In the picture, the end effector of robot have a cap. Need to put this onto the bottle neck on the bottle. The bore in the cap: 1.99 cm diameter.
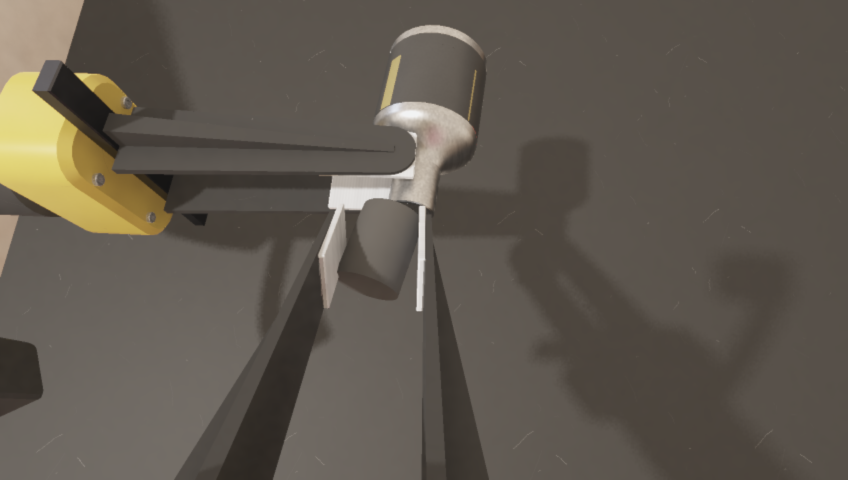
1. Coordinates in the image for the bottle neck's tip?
[409, 212]

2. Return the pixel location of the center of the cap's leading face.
[393, 215]

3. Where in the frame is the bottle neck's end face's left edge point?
[386, 207]

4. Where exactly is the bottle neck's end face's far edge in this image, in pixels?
[407, 221]

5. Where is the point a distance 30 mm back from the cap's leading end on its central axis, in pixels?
[366, 284]

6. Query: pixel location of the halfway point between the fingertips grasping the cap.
[382, 228]

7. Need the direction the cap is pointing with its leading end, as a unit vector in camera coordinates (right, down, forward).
[0.30, -0.87, 0.40]

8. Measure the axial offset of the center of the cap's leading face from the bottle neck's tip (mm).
3.3 mm

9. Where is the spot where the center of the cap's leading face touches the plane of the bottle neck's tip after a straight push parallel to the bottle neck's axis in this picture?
[394, 207]

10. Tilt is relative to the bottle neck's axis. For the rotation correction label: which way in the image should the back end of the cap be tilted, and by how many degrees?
Right, 8.4°

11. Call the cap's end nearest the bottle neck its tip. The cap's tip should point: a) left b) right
a

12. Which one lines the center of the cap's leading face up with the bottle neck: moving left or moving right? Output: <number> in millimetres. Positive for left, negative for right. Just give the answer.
-6.3

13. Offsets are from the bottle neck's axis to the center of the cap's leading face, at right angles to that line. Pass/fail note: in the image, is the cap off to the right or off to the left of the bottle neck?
Off to the left

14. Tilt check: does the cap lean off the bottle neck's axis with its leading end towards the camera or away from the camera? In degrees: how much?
Away, 2.3 deg

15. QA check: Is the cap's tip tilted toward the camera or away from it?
The tip is tilted 2.3° away from the camera.
